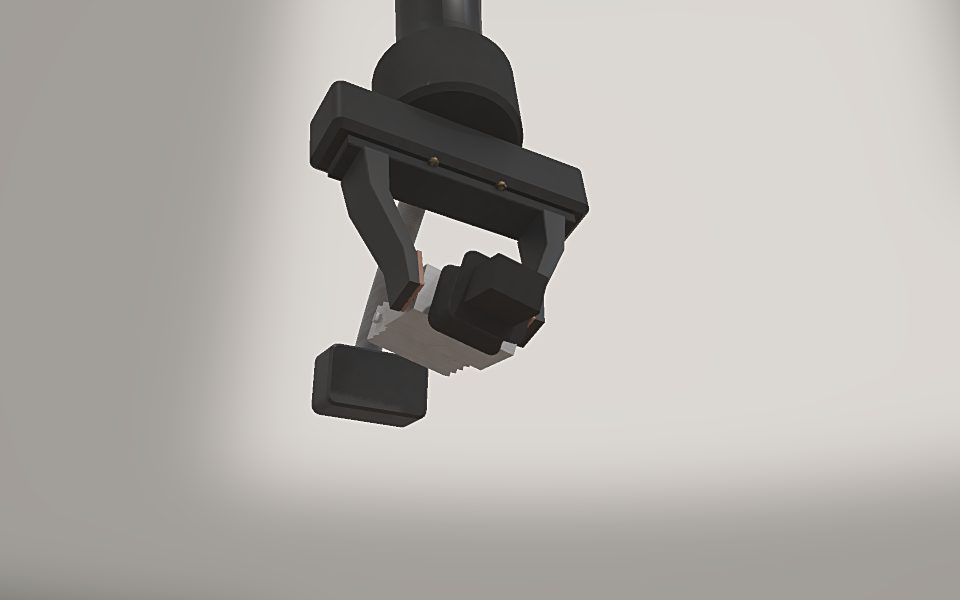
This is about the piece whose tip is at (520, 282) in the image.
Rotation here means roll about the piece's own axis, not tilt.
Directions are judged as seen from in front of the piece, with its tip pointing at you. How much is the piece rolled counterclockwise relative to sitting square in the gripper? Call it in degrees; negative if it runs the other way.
-8.9

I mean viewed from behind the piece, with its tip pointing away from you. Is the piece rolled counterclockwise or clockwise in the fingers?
Counterclockwise
